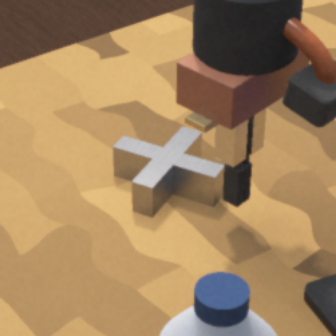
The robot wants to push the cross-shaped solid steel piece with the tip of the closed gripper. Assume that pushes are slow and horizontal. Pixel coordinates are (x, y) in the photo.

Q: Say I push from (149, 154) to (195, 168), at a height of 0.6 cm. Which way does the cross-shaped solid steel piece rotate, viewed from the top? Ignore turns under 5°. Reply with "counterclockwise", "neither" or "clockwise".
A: clockwise
